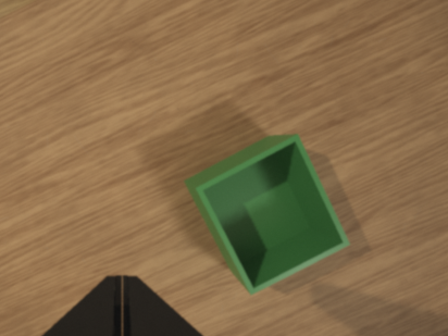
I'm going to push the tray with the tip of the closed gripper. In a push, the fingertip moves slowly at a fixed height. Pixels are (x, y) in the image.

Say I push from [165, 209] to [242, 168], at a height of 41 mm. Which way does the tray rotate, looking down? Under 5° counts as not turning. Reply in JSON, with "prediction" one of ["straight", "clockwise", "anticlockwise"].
{"prediction": "clockwise"}
